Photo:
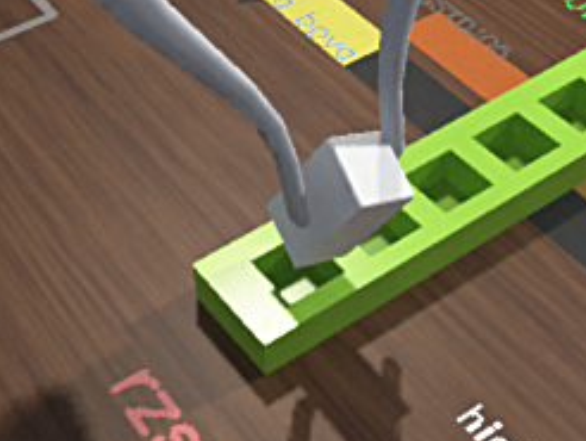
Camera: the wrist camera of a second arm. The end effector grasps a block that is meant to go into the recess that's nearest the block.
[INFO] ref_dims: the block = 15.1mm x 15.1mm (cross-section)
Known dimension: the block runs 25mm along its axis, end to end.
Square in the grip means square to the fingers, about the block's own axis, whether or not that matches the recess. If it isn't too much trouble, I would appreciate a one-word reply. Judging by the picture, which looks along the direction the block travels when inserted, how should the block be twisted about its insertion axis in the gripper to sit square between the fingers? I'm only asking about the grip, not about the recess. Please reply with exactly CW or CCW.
CCW

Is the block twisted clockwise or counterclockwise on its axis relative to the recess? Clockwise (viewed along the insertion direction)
clockwise

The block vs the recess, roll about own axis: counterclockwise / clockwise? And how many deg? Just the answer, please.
clockwise, 5.0 degrees

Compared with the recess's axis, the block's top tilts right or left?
right

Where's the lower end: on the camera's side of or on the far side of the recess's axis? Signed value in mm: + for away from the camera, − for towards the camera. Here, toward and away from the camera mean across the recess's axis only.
1.6

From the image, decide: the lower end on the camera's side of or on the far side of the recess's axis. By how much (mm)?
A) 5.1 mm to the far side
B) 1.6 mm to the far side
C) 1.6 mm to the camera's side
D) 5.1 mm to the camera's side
B

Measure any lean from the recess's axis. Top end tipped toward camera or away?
toward

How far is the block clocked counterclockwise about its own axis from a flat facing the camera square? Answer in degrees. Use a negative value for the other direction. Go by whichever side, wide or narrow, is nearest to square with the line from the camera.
-23.3

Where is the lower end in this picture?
(305, 232)

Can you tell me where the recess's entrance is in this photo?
(297, 266)

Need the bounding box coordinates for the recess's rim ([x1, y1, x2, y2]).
[249, 230, 346, 304]

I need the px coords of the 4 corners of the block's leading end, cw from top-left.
(264, 207), (317, 196), (345, 256), (294, 269)

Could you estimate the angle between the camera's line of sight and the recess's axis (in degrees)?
42.0 degrees

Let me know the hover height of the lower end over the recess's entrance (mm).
9.2 mm

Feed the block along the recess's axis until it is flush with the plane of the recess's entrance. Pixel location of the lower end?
(305, 261)
